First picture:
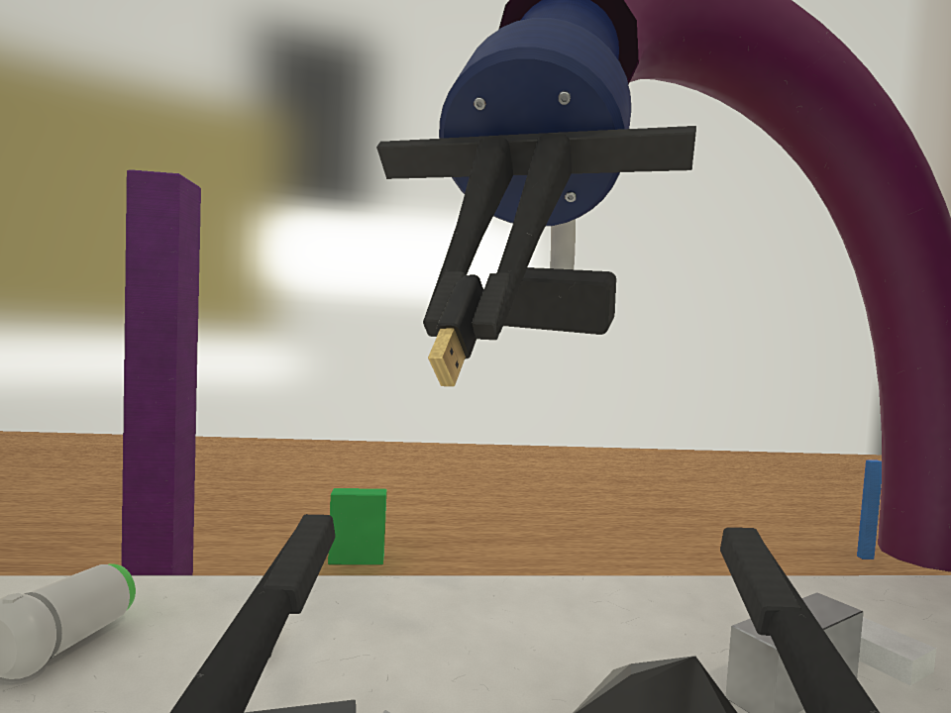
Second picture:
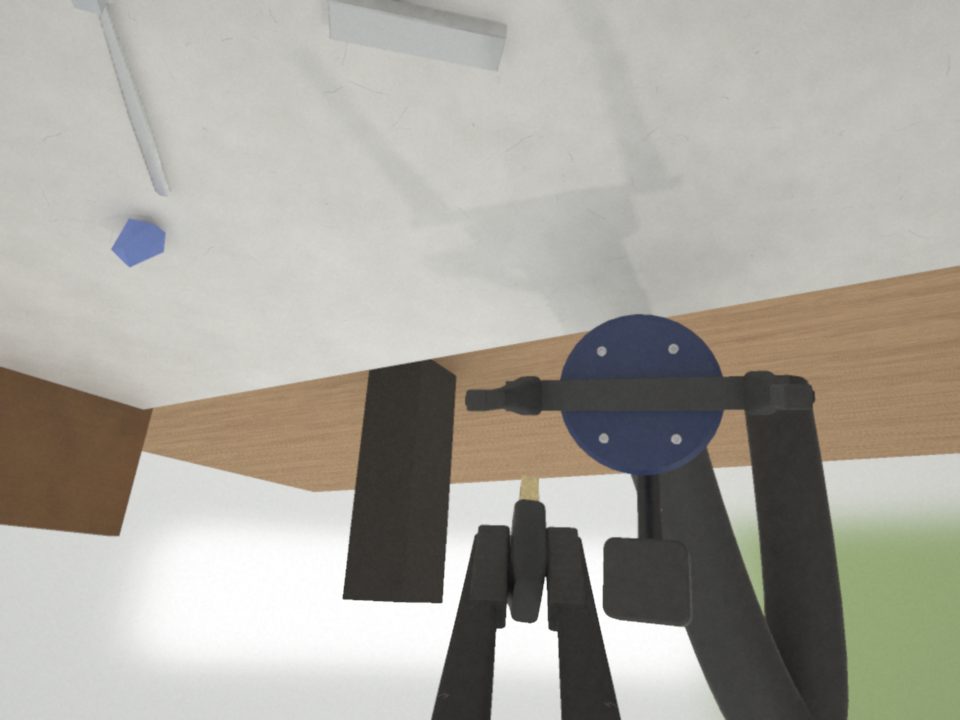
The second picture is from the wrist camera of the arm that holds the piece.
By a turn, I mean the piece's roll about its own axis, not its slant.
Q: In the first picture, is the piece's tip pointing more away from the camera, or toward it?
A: toward

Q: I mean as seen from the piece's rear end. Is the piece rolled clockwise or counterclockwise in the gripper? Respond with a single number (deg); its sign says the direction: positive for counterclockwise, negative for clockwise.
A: -6

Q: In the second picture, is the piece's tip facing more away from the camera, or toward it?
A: away

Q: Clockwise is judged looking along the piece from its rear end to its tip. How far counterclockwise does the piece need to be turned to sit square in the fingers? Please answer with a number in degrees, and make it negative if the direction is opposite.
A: 6

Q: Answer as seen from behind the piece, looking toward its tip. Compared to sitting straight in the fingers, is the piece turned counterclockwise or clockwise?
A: clockwise
